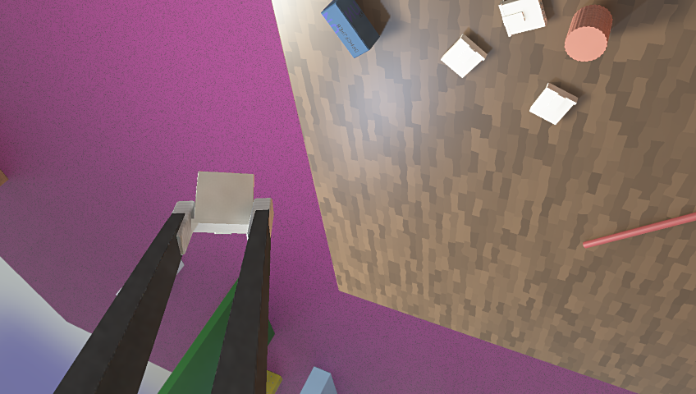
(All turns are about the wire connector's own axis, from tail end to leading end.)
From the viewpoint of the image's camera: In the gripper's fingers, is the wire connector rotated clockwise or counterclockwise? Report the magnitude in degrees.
clockwise, 12°

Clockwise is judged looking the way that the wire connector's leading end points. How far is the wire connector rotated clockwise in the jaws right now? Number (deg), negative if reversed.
12

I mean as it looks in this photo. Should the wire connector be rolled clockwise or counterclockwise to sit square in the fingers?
counterclockwise

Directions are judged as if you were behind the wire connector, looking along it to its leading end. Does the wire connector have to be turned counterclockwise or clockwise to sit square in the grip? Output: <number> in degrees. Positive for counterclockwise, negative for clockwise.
12
